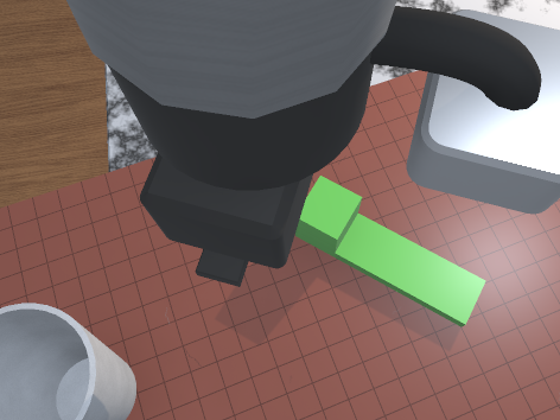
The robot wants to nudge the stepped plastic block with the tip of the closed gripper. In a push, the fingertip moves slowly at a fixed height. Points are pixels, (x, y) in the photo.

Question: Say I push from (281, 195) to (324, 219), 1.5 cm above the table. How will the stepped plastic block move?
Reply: It slides along with almost no turn.
